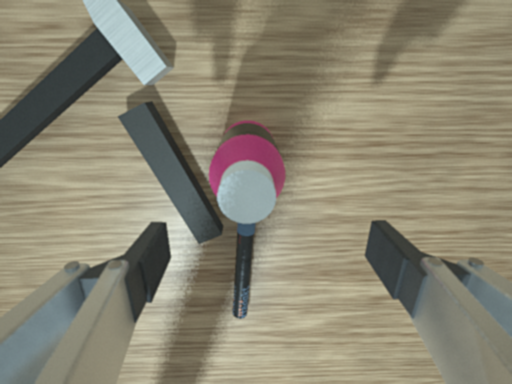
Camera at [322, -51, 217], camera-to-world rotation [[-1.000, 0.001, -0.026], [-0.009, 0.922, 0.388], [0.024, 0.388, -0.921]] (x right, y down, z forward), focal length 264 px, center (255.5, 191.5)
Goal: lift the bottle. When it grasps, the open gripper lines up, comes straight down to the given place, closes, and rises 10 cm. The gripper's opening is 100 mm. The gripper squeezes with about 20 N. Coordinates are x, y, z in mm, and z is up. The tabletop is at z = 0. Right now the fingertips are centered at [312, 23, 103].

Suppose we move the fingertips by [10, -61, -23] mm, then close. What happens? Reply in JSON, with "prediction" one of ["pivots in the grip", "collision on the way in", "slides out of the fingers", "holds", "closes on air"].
{"prediction": "closes on air"}

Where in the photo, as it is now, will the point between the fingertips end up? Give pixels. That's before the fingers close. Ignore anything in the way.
[249, 109]

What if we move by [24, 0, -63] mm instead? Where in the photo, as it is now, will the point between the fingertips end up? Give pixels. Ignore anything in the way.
[230, 190]
